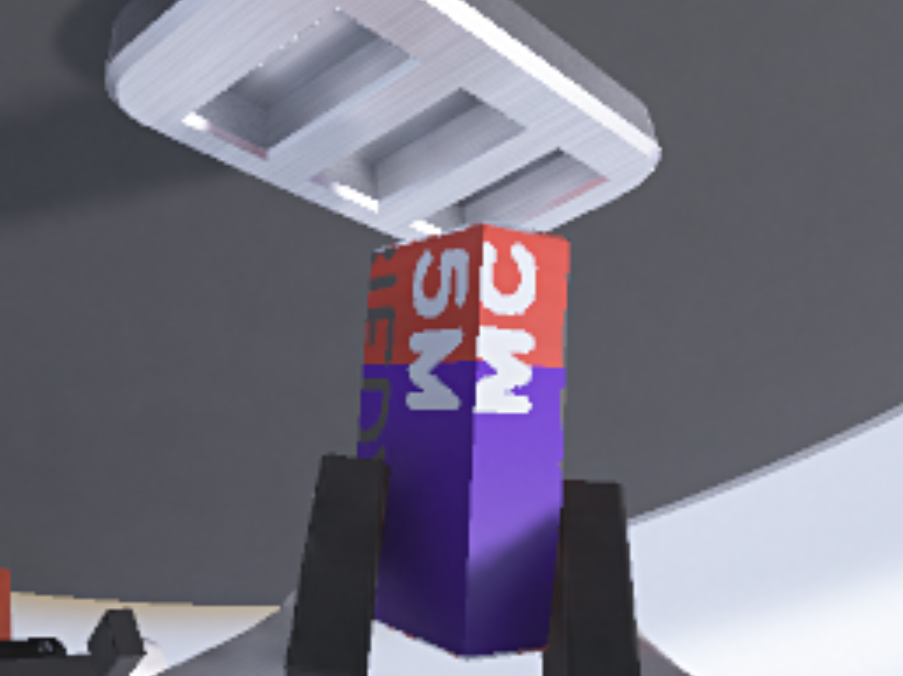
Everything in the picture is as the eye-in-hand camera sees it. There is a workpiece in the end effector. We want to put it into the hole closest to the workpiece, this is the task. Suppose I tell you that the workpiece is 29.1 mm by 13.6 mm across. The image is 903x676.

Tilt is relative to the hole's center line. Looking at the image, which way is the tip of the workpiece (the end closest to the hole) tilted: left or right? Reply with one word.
right

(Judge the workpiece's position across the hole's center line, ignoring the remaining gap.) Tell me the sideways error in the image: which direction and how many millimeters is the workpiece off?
Right, 5.2 mm

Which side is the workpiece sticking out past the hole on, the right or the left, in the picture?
right

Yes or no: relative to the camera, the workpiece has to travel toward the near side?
No

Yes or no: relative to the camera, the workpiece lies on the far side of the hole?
No

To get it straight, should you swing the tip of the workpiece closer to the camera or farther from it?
farther
